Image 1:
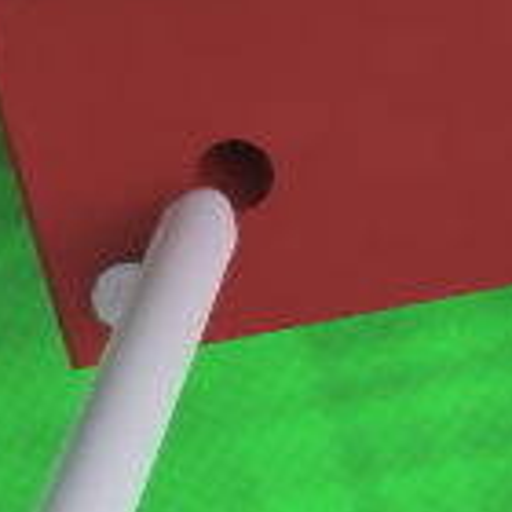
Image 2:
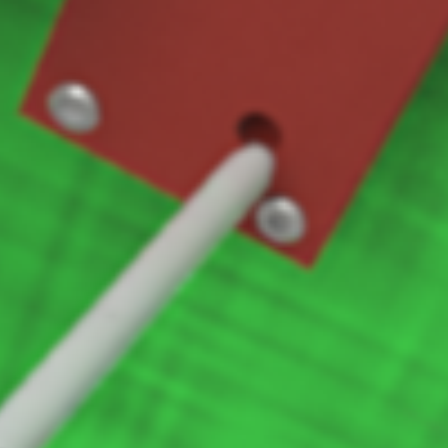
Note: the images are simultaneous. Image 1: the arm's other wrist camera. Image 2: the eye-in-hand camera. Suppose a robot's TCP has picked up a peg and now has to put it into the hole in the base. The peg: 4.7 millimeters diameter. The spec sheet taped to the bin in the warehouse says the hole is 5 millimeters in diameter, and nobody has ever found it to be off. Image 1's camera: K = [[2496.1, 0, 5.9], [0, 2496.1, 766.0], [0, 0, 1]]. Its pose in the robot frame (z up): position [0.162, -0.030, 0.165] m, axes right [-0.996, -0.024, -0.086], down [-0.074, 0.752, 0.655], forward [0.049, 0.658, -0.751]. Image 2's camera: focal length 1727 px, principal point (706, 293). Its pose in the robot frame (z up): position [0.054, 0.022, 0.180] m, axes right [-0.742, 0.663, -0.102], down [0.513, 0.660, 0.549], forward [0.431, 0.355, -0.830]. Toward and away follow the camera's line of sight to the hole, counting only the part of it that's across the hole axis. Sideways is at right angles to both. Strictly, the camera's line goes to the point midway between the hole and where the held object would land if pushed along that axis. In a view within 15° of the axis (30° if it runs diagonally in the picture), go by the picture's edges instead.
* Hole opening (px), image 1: (233, 176)
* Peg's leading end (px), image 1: (205, 212)
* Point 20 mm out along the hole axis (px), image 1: (227, 348)
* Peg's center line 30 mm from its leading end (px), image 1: (110, 449)
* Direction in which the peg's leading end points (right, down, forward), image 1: [0.23, -0.59, 0.78]
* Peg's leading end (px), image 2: (259, 159)
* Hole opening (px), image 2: (259, 133)
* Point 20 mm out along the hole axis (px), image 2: (192, 232)
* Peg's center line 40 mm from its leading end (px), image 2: (51, 395)
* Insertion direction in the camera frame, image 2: [0.10, -0.55, 0.83]
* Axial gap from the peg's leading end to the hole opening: 1.3 mm
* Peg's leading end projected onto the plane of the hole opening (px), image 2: (263, 153)
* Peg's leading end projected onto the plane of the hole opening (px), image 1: (206, 202)

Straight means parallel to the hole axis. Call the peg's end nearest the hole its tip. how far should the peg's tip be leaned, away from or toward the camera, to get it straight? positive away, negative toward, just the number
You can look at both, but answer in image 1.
-4.1°

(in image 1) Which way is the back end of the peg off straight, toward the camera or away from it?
Toward the camera, by 4.1°.

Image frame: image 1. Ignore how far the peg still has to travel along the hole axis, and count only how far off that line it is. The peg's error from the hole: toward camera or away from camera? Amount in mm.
Away from camera, 1.8 mm.

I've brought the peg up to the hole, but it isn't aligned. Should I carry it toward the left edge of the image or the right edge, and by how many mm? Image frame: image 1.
The right edge, 1.6 mm

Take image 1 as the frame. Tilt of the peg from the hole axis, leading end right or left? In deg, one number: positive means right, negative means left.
+8.3
